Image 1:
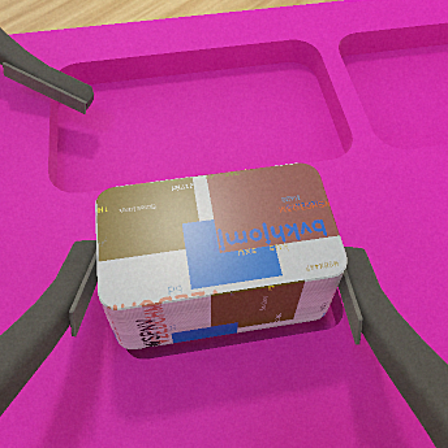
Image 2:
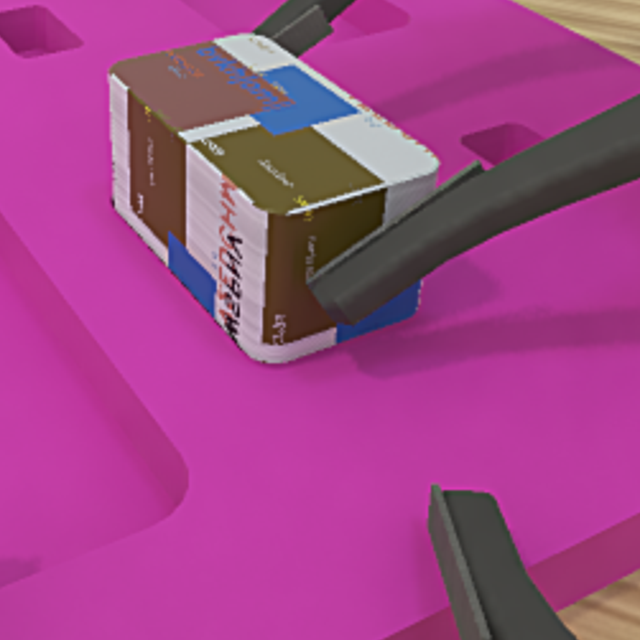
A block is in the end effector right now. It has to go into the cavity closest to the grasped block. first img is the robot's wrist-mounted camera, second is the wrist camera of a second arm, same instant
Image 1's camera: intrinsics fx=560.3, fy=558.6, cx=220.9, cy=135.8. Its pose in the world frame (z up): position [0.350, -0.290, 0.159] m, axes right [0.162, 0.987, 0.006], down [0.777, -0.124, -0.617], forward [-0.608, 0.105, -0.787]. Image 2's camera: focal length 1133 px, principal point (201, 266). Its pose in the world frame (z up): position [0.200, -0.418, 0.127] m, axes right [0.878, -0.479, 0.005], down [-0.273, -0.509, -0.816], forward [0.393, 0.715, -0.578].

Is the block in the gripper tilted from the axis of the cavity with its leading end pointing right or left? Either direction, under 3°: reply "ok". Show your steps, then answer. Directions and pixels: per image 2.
Leading end at (256, 252)
20 mm back along its center line: (260, 151)
If it were straight, that would be at (260, 152)
The difference has a component of 0.2 px right
At about 6.11 px/mm, that's 0.2 / 6.11 = 0.0 mm
Its tail end leans asin(0.0 / 20) = 0° that way
Final answer: ok

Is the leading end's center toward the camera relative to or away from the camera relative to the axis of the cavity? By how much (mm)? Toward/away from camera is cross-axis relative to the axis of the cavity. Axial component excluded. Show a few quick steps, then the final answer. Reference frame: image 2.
Image 2: leading end at (256, 252), cavity at (255, 245)
Image 1: leading end at (216, 277), cavity at (228, 282)
Let g be the gap along the axis, d the offset away from image 2's camera, and s the offset to the right in image 2
s ≈ 0.2 mm
In image 2 it looks -1.1 mm out along the axis: 0.83 g + 0.56 d = -1.1
In image 1 it looks -3.1 mm across the axis (right is positive): 0.94 d - 0.35 s = -3.1
Solving: g = 0.8 mm, d = -3.2 mm
Final answer: Toward, 3.2 mm

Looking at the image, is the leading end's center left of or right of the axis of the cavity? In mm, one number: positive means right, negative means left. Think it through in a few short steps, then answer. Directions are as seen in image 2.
Leading end at (256, 252), cavity at (255, 245)
Gap along the axis ≈ 0.9 mm
Pushed straight in, it lands at (256, 256)
Its miss has a component of 1.2 px right
Scale that way ≈ 5.7 px/mm
Offset = 1.2 / 5.7 = 0.2 mm
Final answer: 0.2

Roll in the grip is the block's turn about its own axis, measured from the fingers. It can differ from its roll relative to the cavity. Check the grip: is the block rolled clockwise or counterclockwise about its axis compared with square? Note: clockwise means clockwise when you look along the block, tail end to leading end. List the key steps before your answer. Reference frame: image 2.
Across its leading end, its midline runs from (175, 276) to (332, 228)
Square in the fingers, that would run from (169, 267) to (340, 237)
So it's rolled about 11° counterclockwise
Final answer: Counterclockwise
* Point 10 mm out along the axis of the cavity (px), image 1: (228, 266)
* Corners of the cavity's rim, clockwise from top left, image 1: (117, 243), (314, 215), (349, 325), (124, 363)
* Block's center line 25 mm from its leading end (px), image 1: (217, 234)
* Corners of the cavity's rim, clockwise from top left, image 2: (100, 193), (253, 152), (434, 306), (258, 369)
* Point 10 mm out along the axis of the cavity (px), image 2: (257, 197)
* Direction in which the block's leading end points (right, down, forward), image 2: [-0.01, 0.82, 0.57]
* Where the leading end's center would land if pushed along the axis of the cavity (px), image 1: (216, 278)

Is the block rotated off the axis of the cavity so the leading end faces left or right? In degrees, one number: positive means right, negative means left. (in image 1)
0
